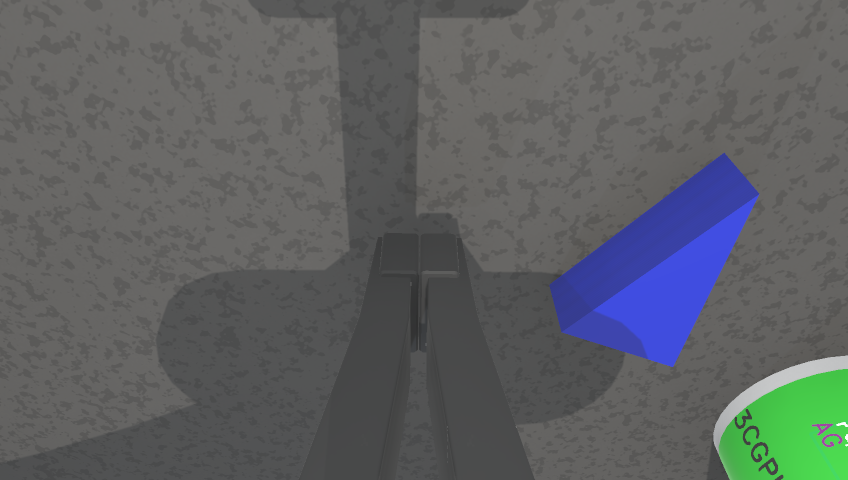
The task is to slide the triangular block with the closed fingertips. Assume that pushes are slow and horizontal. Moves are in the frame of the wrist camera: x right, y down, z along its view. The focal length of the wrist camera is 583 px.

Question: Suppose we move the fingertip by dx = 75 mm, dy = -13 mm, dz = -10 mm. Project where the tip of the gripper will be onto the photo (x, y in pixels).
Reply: [741, 218]

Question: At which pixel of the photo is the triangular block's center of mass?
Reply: [647, 280]

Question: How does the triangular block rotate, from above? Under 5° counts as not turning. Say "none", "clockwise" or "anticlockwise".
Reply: clockwise
